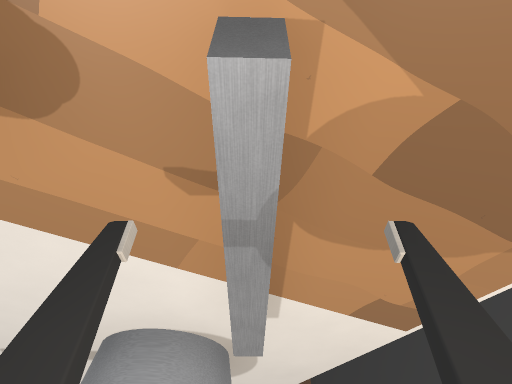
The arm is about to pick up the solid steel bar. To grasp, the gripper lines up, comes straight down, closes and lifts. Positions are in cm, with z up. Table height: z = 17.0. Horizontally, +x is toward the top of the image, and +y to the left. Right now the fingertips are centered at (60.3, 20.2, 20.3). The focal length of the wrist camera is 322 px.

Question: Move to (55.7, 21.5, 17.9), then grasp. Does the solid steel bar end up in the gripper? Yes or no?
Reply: Yes

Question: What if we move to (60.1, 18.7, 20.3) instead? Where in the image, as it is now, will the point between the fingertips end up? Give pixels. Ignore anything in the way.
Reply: (299, 228)

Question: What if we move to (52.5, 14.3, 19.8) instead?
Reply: (365, 308)

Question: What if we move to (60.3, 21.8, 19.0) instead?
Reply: (219, 199)
